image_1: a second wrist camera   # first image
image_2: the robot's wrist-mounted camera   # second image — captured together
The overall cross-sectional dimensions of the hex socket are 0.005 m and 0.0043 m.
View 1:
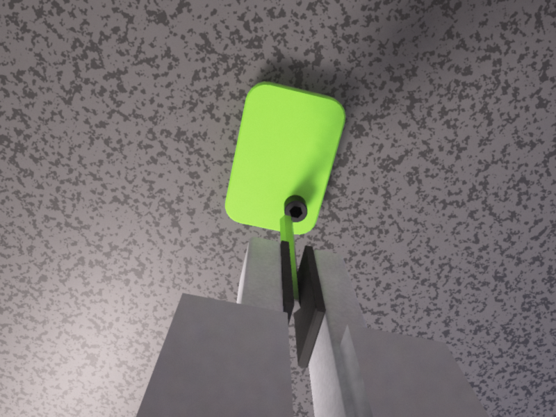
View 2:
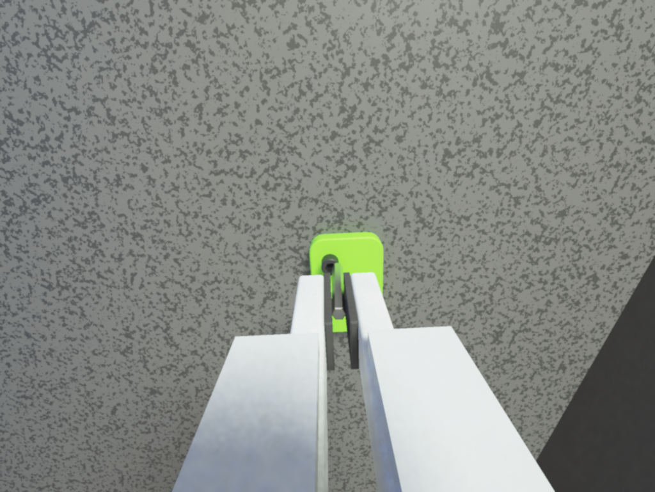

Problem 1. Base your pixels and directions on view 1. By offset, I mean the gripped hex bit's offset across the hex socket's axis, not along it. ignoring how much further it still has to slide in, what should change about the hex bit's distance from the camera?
make it closer
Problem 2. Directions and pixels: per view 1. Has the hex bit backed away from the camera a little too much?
Yes
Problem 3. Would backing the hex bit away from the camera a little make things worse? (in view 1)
Yes
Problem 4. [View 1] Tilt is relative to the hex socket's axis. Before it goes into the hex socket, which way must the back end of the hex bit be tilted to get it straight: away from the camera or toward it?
The back end must be tilted 6° toward the camera.
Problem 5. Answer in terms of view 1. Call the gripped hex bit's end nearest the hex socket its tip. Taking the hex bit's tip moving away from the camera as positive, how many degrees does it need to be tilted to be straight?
6°
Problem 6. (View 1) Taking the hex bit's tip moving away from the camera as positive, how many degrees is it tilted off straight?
-6°
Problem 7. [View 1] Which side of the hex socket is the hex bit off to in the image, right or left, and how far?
Left, 3.8 mm
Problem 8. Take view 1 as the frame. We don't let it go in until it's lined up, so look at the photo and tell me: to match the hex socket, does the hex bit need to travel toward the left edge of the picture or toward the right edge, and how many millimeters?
Toward the right edge, 3.8 mm
